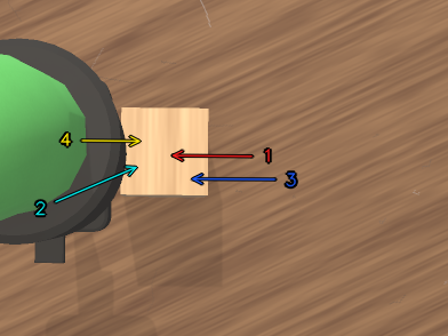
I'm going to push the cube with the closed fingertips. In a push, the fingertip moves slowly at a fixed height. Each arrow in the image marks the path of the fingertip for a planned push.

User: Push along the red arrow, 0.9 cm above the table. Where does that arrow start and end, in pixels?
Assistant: From (252, 156) to (173, 155)

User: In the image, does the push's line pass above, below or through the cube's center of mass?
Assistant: Through it

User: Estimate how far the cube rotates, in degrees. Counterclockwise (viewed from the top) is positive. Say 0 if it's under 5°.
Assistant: 0
